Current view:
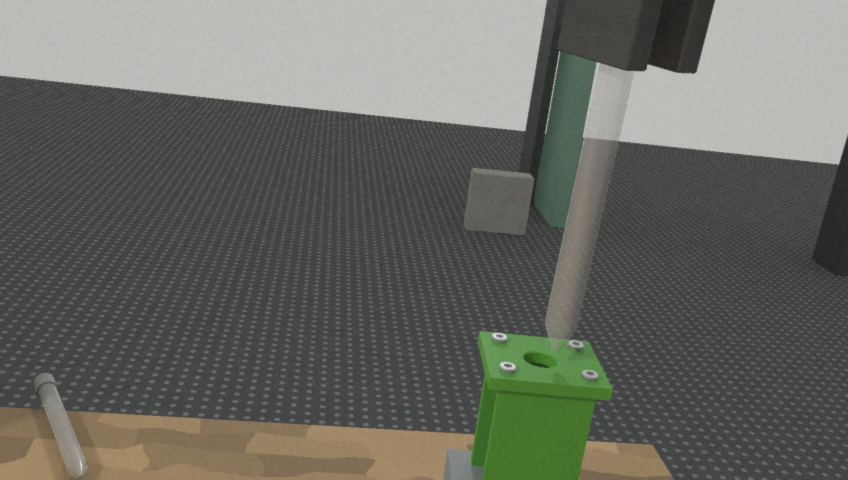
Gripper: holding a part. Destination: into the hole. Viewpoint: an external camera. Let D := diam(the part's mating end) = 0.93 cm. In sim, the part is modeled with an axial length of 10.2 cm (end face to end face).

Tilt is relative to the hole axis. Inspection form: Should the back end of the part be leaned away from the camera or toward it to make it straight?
The back end should be leaned 5° toward the camera.
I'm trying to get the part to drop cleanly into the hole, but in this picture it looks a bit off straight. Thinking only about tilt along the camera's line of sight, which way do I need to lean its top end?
Toward the camera
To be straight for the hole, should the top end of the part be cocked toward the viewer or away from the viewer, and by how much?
Toward the viewer, 5°
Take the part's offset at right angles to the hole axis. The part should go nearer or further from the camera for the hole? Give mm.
Further, 1.1 mm.
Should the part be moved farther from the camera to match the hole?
Yes
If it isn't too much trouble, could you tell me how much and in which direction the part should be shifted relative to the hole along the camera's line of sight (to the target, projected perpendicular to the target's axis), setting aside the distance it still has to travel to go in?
1.1 mm away from the camera
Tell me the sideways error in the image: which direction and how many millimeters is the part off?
Right, 3.8 mm
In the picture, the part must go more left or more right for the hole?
More left
